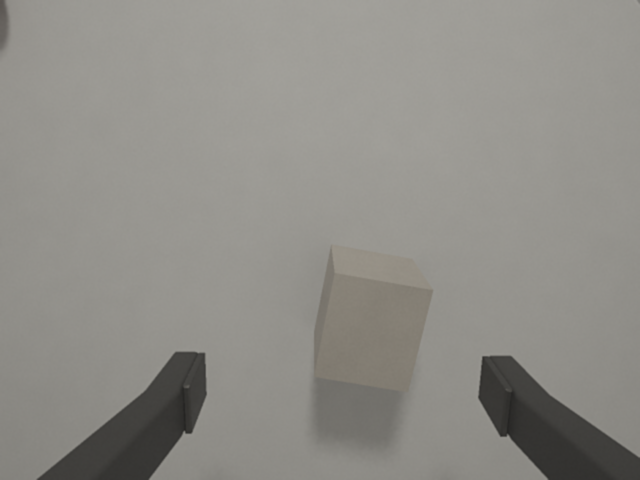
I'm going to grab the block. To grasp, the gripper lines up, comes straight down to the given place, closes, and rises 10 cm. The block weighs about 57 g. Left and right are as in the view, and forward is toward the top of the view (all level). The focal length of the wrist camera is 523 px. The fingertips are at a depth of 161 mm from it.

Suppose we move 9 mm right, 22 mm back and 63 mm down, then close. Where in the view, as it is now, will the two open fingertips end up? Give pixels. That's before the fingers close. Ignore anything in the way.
(260, 349) and (453, 352)

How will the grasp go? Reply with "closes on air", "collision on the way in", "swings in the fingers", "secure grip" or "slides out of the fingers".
secure grip
